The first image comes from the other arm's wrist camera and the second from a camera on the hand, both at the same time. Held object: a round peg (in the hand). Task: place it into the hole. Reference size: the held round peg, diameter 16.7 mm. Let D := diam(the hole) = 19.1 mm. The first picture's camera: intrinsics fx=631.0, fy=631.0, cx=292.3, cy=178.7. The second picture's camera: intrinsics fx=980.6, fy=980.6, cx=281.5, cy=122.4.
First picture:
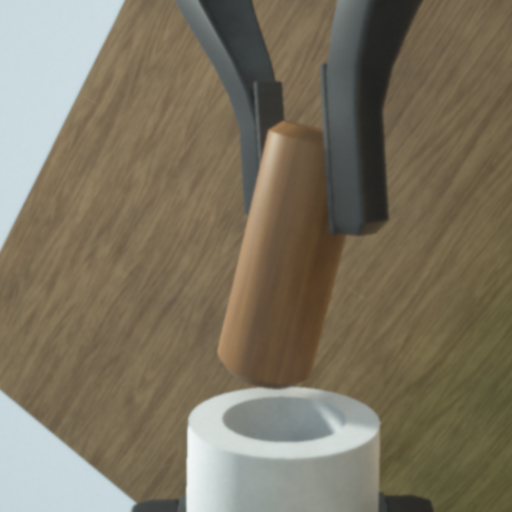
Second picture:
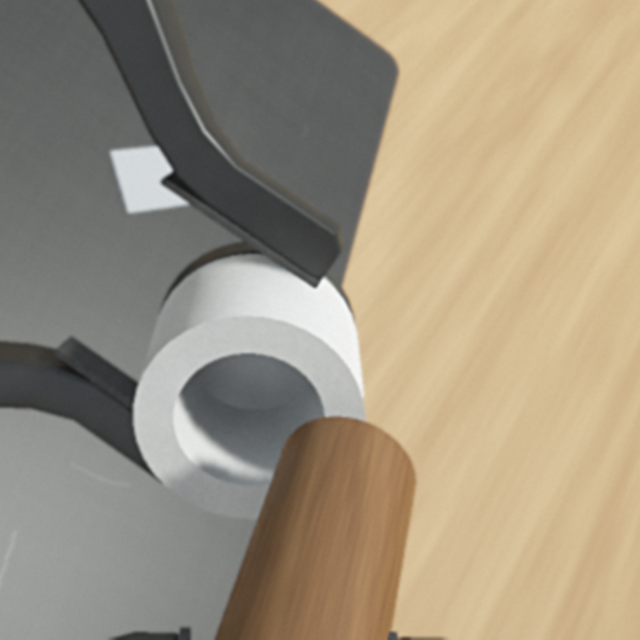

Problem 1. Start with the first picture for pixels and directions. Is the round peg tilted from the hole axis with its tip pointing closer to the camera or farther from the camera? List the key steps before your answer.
If it were straight, the round peg would be seen about 74° from end-on
It's seen about 66° from end-on
Its tail end leans 74 - 66 = 8° closer to the camera, so its tip points farther from the camera
=> Farther

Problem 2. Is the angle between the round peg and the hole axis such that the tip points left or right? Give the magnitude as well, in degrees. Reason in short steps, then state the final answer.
Tip at (262, 370)
30 mm back along its center line: (302, 204)
If it were straight, that would be at (265, 197)
The difference has a component of 36.9 px right
At about 5.87 px/mm, that's 36.9 / 5.87 = 6.3 mm
Its tail end leans asin(6.3 / 30) = 12° that way, so its tip points left
=> 12° left

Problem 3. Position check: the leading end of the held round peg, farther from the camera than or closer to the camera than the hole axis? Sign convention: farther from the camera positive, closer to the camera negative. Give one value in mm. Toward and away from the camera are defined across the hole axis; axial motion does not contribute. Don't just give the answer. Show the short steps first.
The first picture: tip at (262, 370), hole at (284, 417)
The second picture: tip at (350, 461), hole at (249, 420)
Let g be the gap along the axis, d the offset away from the first picture's camera, and s the offset to the right in the first picture
s ≈ -3.7 mm
In the first picture it looks 7.4 mm out along the axis: 0.94 g + 0.35 d + 0.01 s = 7.4
In the second picture it looks 12.8 mm across the axis (right is positive): 0.89 d - 0.45 s = 12.8
Solving: g = 3.3 mm, d = 12.5 mm
=> 12.5
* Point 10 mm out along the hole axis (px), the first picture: (285, 352)
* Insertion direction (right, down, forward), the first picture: [-0.02, 1.00, -0.01]
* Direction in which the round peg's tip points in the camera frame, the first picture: [-0.23, 0.97, 0.12]
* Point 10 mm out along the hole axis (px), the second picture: (245, 470)
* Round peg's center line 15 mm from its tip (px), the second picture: (325, 555)
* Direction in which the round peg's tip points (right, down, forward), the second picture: [0.24, -0.37, 0.90]
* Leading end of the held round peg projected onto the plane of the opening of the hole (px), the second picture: (349, 444)
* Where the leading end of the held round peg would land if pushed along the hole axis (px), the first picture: (262, 390)
